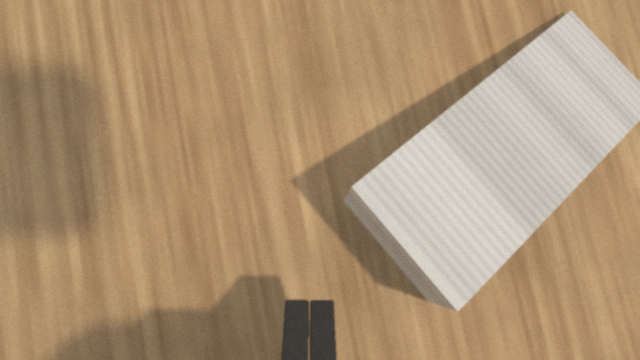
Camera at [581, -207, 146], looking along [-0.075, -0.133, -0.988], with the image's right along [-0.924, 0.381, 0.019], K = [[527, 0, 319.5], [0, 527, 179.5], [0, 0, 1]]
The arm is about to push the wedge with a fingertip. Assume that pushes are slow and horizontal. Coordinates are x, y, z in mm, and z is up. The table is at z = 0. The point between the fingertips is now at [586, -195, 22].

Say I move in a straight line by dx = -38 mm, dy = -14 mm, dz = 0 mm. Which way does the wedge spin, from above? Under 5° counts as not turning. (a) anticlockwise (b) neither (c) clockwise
b

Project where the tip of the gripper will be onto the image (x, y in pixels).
[434, 203]

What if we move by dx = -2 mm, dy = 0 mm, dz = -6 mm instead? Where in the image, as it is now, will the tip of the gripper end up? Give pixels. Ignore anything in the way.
[318, 315]

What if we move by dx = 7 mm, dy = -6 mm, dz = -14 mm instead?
[276, 304]

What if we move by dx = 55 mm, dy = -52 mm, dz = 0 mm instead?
[8, 203]

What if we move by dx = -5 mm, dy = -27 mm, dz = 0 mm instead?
[286, 205]
